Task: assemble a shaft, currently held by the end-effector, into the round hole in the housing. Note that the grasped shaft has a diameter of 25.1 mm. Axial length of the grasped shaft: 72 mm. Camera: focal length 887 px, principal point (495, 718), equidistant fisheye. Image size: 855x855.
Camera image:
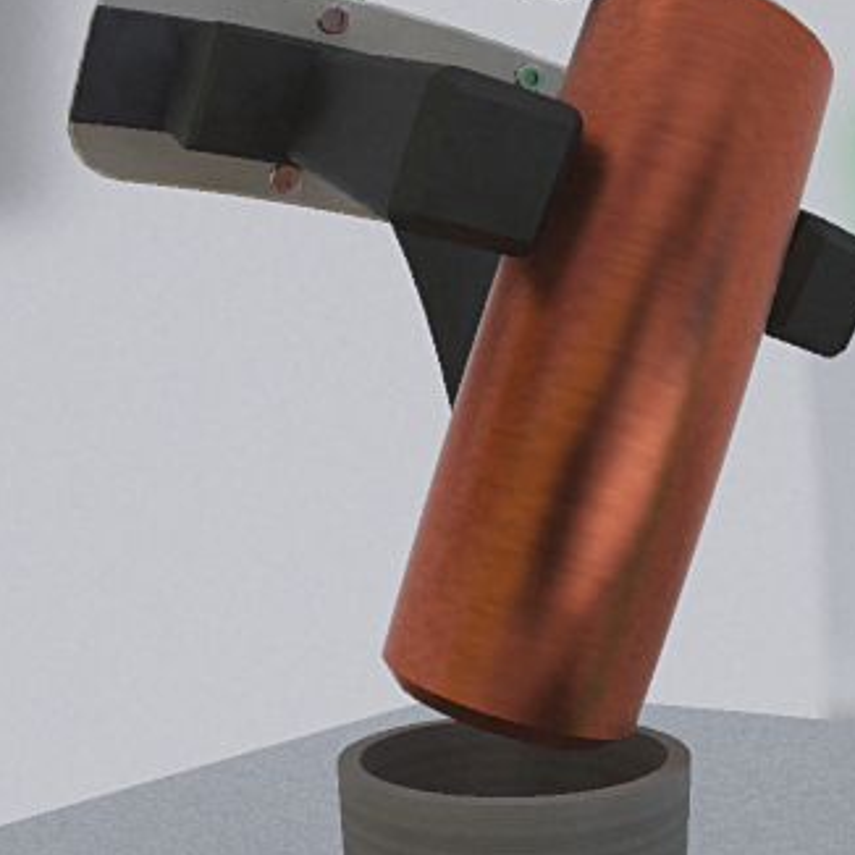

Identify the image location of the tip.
(502, 707)
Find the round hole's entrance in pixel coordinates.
(513, 751)
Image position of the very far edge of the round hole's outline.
(512, 717)
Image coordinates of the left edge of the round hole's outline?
(361, 753)
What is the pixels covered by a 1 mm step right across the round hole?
10.1
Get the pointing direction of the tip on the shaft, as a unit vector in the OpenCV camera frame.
[-0.29, 0.93, 0.24]
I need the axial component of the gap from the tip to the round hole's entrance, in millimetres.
4.8 mm
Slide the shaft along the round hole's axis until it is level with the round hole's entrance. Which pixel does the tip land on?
(503, 755)
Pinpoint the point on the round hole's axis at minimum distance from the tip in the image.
(513, 703)
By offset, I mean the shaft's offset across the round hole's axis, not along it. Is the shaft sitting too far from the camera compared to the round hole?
No
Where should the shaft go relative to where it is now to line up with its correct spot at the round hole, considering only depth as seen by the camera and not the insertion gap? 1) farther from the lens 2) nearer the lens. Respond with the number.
1
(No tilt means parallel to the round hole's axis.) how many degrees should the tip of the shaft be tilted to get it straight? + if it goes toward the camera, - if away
+2°
